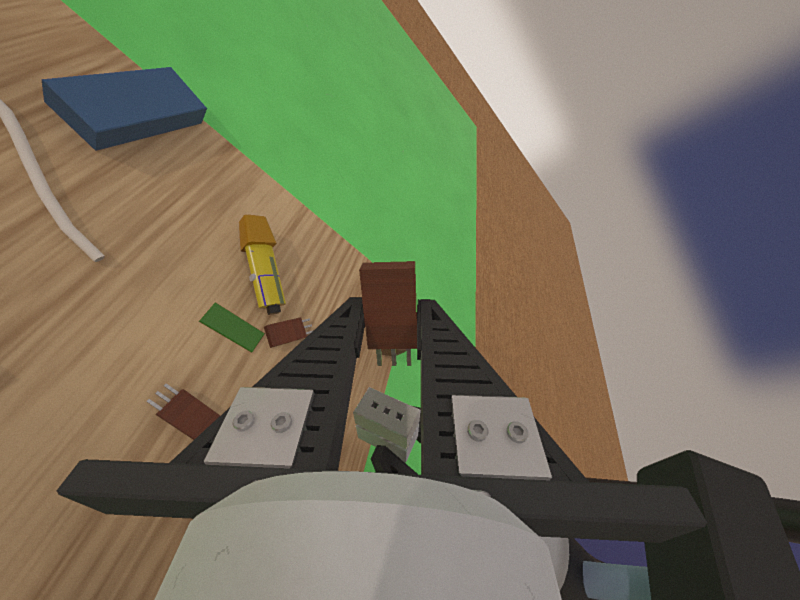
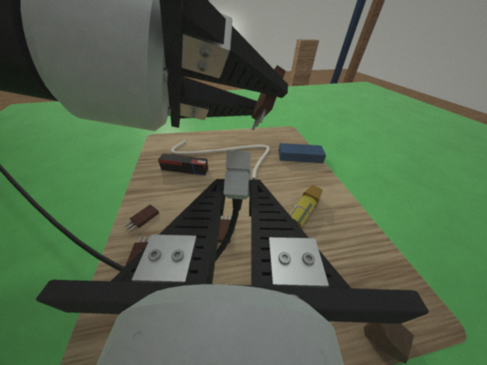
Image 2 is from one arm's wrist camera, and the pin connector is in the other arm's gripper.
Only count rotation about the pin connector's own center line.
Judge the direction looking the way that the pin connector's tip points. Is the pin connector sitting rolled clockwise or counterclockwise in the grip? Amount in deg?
0°
